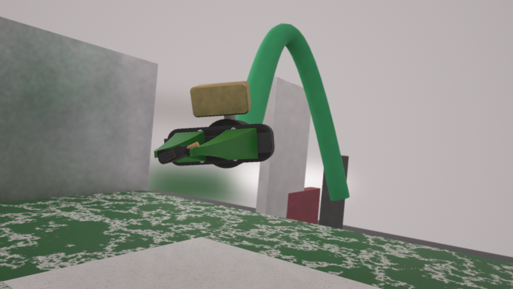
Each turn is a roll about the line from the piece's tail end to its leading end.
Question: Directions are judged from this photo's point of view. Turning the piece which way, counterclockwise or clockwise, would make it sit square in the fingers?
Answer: clockwise
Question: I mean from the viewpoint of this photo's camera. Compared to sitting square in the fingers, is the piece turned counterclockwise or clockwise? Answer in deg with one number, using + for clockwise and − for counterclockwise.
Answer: -21
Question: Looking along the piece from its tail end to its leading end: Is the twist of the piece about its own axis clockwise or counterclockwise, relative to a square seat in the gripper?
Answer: clockwise
